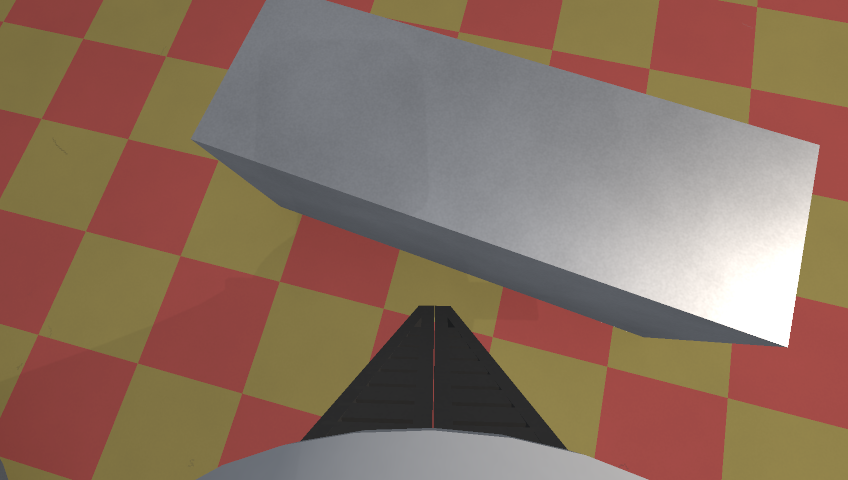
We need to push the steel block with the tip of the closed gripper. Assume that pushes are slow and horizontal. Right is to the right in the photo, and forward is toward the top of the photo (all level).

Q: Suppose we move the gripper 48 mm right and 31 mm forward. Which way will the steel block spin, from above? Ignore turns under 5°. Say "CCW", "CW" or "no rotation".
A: CCW

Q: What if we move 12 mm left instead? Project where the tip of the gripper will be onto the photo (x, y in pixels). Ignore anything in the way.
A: [391, 318]

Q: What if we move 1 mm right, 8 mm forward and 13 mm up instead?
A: [439, 287]

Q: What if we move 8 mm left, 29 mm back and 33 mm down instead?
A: [412, 401]
